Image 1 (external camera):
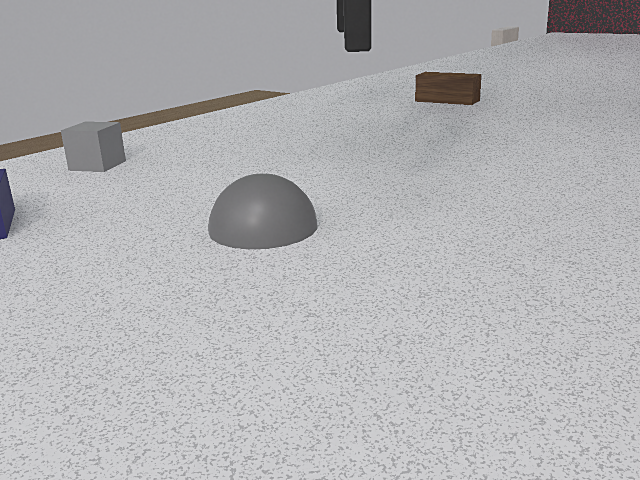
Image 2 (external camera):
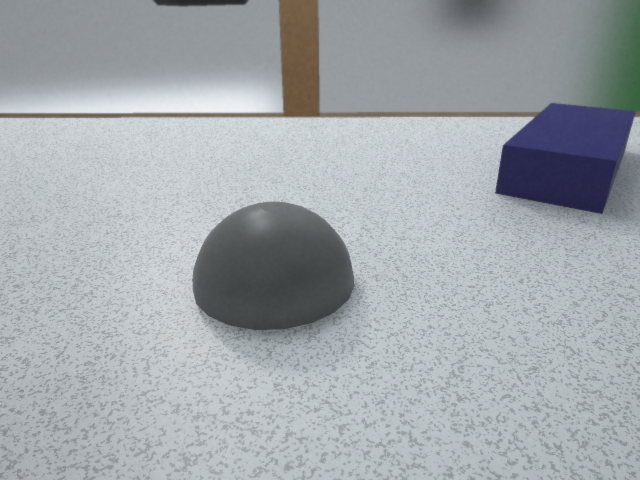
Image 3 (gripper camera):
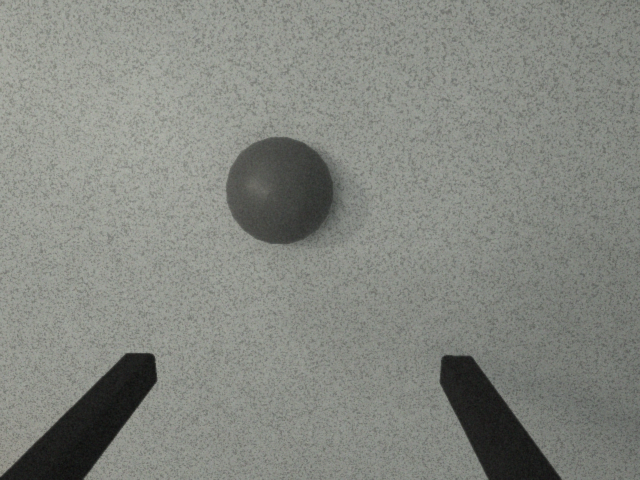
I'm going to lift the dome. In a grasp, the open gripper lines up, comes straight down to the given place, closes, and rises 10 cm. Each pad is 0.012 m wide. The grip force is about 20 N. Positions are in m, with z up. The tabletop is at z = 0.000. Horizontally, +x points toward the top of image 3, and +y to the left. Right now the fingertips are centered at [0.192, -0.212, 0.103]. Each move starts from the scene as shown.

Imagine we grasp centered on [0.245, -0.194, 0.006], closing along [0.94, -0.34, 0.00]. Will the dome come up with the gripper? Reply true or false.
true

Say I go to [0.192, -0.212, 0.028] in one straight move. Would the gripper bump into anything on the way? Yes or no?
No
